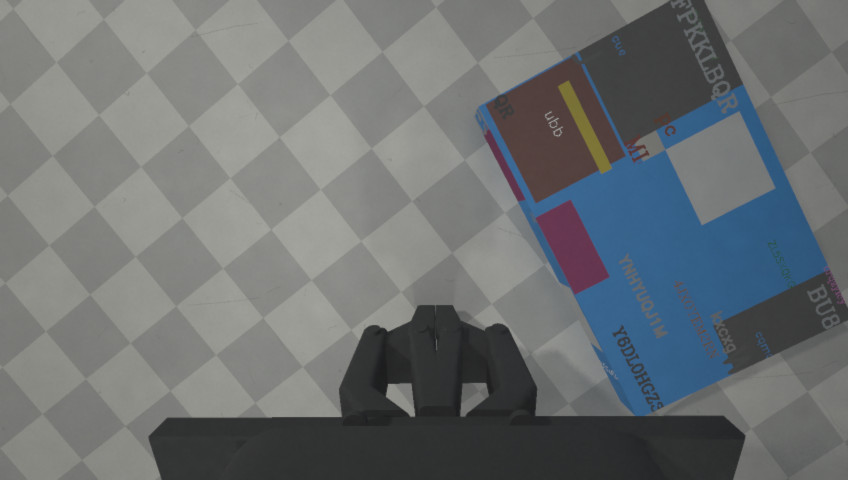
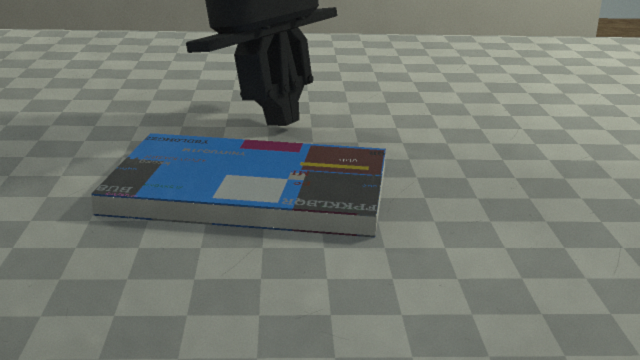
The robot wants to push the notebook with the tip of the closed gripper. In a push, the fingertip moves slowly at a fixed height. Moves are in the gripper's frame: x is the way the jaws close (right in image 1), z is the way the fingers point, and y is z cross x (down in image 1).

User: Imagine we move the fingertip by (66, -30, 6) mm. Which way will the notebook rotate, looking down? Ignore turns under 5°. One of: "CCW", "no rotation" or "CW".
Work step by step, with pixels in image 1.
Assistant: The push goes from (435, 322) to (604, 241).
In image 1, it goes mostly right.
The center of mass is at (655, 213).
The push's line passes through the center of mass.
Pushing right, through the center of mass, slides it with almost no turn.
Answer: no rotation

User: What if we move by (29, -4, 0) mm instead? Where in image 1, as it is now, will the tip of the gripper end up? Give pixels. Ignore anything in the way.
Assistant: (510, 313)

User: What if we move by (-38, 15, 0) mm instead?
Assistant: (345, 355)
